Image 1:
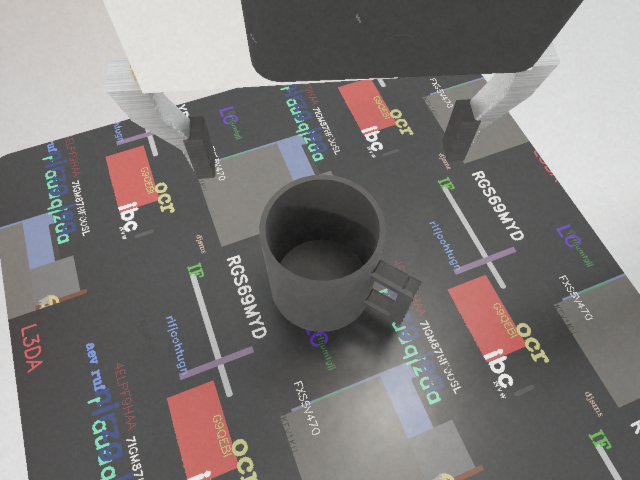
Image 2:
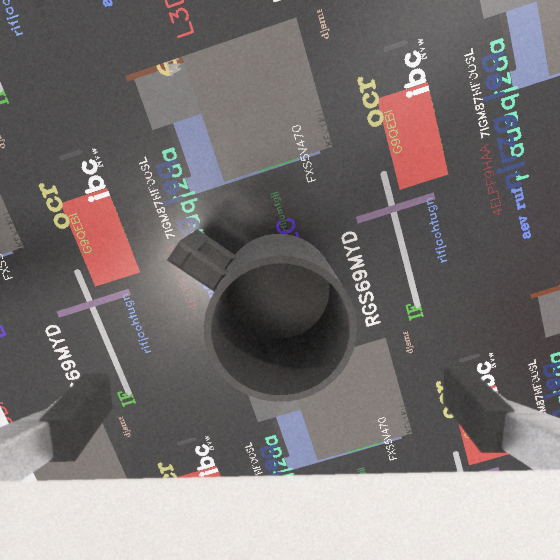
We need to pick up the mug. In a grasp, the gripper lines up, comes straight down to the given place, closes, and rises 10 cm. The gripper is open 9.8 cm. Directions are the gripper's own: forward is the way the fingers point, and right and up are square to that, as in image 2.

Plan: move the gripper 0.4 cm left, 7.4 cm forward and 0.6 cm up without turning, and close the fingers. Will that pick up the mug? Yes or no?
No
